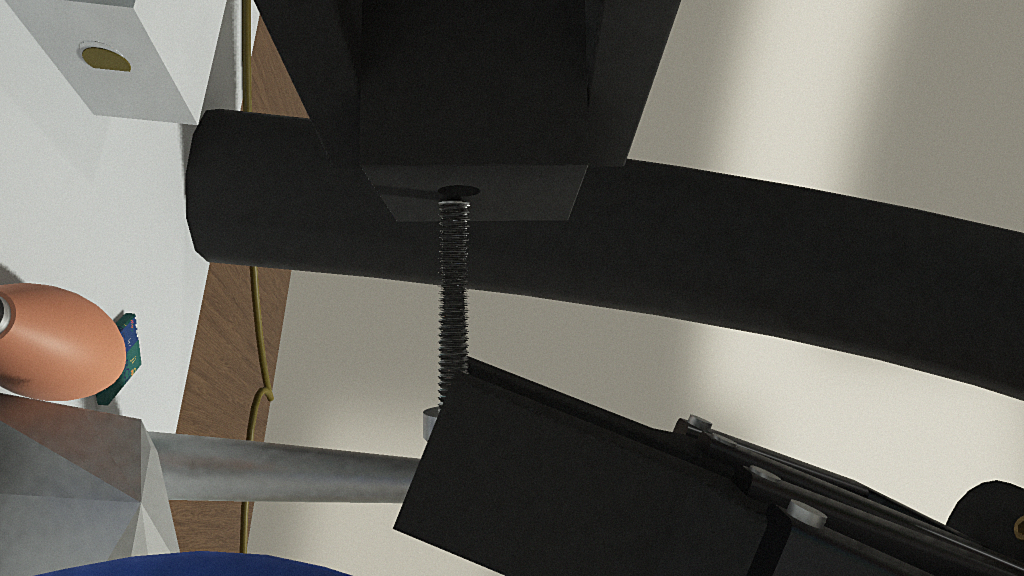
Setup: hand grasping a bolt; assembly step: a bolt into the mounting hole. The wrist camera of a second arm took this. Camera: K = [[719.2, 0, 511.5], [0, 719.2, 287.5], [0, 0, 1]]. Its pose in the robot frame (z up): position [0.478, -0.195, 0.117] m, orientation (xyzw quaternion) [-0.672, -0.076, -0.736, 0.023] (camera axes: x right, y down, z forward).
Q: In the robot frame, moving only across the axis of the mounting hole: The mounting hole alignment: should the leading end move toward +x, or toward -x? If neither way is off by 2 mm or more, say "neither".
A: -x

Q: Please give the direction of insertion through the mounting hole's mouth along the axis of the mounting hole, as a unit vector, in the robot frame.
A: [0.00, 1.00, -0.08]

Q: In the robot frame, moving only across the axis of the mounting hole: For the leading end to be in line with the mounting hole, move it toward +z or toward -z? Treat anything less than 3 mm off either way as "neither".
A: neither

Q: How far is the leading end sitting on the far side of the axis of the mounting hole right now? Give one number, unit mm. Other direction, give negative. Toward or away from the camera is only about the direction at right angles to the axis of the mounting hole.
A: 4.1

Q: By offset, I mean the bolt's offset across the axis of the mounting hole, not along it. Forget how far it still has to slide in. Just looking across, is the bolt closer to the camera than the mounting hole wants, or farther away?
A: farther away

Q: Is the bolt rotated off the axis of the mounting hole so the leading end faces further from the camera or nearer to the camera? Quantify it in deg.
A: 10° nearer

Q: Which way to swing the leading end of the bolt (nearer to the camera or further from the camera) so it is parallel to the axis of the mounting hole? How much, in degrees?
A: 10° further

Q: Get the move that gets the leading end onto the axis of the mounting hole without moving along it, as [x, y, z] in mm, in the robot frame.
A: [-4.1, 0.1, 0.7]

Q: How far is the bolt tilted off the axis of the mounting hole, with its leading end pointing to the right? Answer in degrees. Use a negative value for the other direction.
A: 0

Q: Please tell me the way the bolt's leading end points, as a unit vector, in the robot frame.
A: [-0.18, 0.98, -0.08]

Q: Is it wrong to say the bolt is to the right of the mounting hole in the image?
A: Yes

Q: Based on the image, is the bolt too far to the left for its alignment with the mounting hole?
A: Yes

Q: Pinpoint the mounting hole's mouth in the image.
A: [459, 191]

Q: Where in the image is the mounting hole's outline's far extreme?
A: [459, 196]

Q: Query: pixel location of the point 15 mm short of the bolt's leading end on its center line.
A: [453, 297]

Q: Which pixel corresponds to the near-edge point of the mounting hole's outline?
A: [459, 185]

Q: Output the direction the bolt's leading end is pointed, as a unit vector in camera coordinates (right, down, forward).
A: [0.01, -1.00, -0.04]

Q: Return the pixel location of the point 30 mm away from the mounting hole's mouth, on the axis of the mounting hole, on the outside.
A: [459, 392]

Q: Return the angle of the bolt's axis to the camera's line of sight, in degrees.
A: 86

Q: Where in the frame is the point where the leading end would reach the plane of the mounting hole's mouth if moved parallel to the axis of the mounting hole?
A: [453, 198]

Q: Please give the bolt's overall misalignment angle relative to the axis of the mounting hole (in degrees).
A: 10
